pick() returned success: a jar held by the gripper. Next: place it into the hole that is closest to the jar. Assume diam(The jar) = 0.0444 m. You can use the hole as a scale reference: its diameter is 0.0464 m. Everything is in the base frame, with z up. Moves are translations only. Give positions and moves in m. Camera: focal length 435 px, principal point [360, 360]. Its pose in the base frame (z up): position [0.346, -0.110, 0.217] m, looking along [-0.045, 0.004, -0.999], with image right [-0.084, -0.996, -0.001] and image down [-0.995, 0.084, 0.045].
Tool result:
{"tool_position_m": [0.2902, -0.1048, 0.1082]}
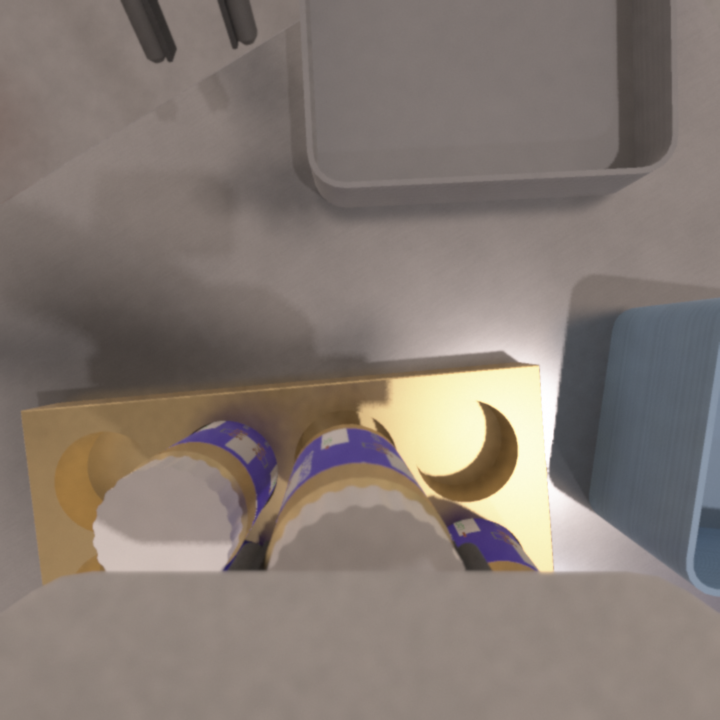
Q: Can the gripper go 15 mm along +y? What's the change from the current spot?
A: [0.0000, 0.0150, 0.0000]
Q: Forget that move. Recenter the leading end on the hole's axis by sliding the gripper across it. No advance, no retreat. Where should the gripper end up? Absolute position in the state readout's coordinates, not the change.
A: [0.2910, -0.1032, 0.1082]
